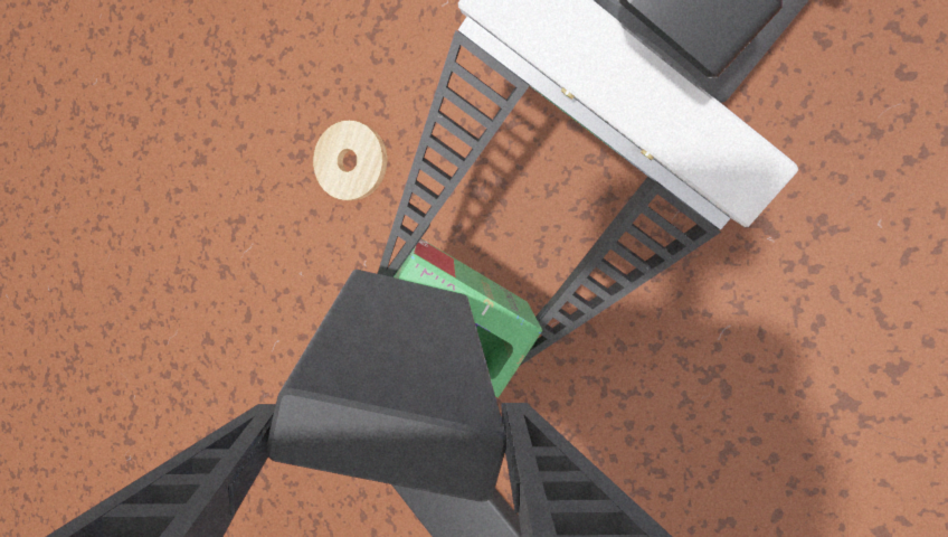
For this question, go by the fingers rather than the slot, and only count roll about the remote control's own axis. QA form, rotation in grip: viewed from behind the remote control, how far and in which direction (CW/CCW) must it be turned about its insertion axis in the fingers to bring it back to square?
13.9° CCW

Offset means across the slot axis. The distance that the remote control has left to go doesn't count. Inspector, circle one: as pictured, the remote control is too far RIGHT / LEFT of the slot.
Left

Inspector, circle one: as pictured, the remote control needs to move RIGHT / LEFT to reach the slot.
Right

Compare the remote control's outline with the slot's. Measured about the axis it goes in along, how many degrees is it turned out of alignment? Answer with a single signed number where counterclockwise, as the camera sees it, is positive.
+17.4 degrees

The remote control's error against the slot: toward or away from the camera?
Toward

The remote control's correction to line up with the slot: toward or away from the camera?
Away
